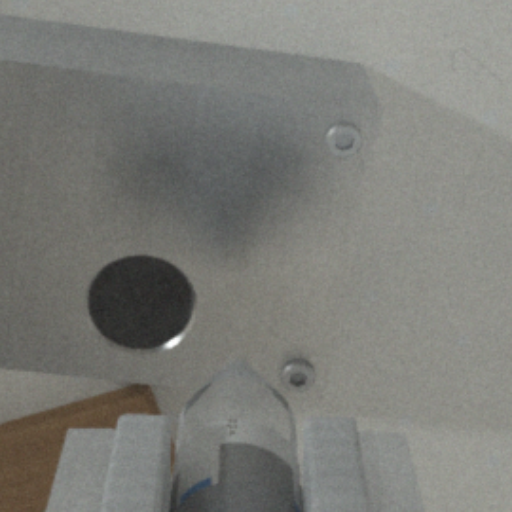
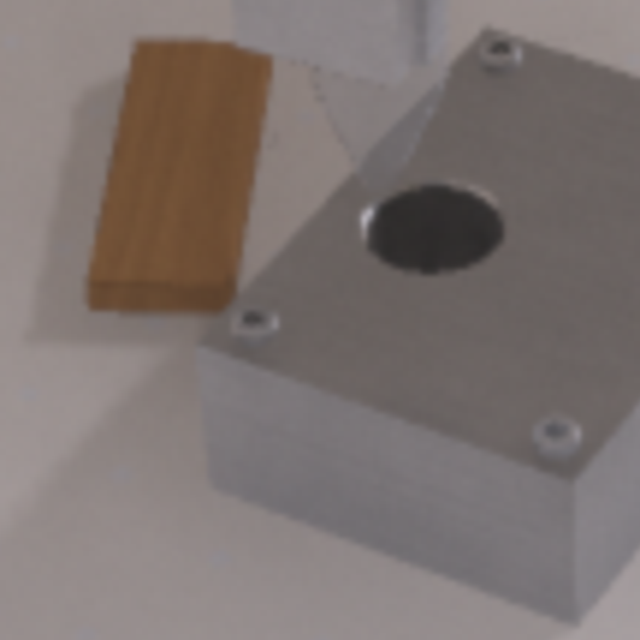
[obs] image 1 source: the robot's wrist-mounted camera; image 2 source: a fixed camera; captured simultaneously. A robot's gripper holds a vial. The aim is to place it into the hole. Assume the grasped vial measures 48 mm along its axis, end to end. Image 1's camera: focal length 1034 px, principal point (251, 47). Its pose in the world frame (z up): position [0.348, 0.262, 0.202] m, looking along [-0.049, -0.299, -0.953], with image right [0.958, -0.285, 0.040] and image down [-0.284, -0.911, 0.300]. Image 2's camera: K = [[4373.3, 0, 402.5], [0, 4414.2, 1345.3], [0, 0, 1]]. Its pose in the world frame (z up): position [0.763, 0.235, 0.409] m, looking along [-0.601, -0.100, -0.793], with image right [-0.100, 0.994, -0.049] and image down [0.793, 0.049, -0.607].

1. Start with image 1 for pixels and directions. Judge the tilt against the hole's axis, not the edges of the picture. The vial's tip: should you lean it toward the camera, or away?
toward

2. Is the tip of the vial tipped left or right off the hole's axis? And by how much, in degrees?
right, 2°

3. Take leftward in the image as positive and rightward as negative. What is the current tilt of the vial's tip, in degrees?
-2°
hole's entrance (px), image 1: (140, 305)
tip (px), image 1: (238, 370)
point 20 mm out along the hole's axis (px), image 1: (132, 377)
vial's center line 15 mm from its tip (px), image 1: (237, 431)
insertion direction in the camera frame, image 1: [-0.04, -0.30, 0.95]
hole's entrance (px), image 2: (434, 226)
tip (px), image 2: (378, 181)
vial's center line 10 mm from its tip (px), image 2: (378, 112)
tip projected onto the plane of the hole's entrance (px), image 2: (386, 302)
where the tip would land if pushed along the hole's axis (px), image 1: (235, 304)

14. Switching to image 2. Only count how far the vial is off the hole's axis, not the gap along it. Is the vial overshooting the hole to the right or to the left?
left

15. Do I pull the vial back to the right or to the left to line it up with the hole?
right
